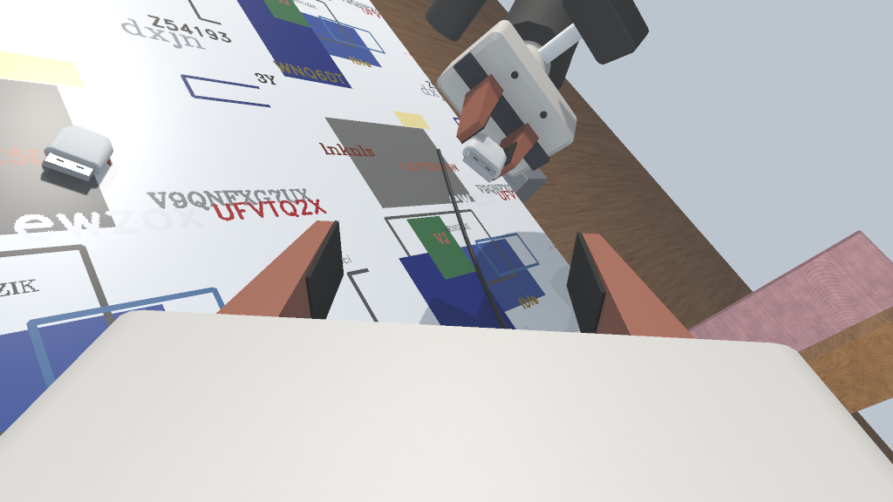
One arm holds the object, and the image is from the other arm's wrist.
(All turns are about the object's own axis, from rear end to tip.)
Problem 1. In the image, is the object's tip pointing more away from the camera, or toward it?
Toward
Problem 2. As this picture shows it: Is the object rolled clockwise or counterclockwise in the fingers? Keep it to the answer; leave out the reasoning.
Counterclockwise
